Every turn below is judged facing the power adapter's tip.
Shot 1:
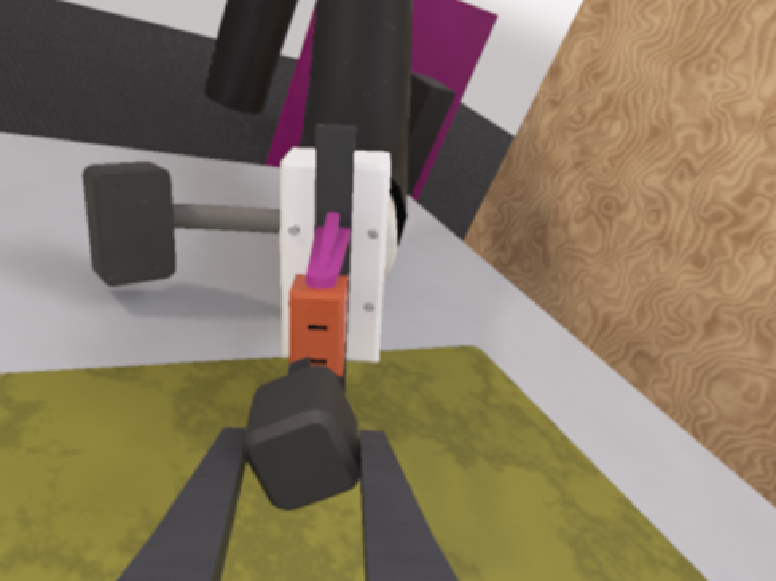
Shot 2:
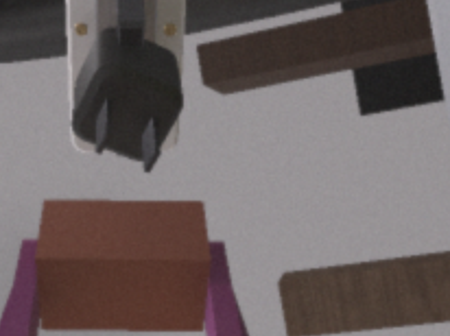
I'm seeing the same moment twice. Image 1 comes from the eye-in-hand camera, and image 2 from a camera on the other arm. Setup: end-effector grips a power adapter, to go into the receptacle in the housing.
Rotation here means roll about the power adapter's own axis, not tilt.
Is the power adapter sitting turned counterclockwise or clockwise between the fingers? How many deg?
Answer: Clockwise, 24°
